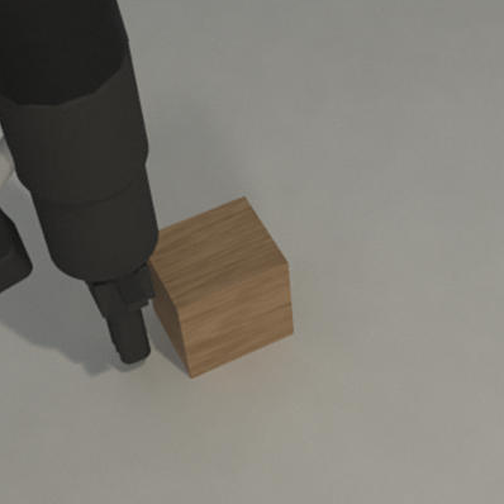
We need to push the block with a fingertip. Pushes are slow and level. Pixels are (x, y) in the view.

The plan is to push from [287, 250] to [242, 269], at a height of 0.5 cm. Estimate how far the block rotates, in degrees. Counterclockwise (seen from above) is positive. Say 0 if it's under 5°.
7
